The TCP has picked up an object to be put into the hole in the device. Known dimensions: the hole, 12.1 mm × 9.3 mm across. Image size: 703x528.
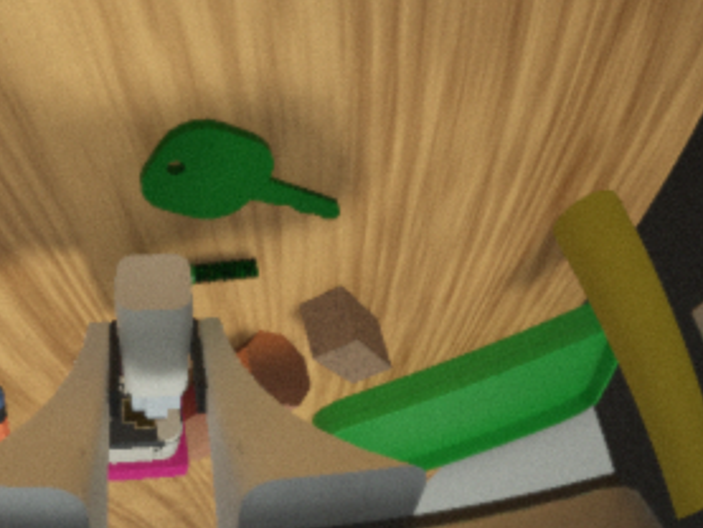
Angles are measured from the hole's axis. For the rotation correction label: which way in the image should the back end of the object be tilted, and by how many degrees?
Right, 3.3°
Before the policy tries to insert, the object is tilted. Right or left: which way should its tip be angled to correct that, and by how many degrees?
Left, 3.3 degrees
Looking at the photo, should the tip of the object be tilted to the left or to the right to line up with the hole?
To the left.
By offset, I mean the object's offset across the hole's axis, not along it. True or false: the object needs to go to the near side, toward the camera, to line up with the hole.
False
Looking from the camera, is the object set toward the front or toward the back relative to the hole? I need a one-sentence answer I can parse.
It is set toward the front.
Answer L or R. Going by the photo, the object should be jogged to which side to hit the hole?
L
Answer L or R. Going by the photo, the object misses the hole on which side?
R
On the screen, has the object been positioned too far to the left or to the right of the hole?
It has been positioned too far to the right.
